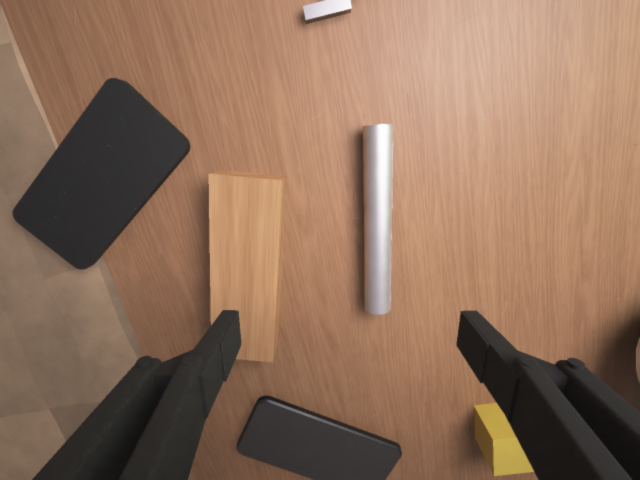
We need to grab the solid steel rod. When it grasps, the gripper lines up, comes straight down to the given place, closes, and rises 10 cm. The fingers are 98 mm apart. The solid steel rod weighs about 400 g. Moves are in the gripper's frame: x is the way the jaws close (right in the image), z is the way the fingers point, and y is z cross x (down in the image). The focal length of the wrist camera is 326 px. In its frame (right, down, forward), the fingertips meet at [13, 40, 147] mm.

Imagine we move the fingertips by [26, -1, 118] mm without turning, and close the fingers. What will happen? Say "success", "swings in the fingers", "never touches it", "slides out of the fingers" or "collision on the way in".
success
